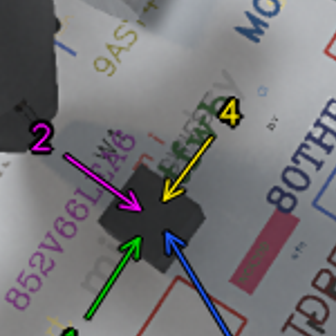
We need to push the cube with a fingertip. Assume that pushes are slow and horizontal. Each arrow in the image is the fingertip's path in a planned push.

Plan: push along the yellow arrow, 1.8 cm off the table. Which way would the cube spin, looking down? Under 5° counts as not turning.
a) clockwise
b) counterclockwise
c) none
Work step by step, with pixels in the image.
The push goes from (211, 137) to (164, 199).
In the image, it goes mostly down.
The center of mass is at (152, 219).
The push's line passes through the center of mass.
Pushing down, through the center of mass, slides it with almost no turn.
Answer: c
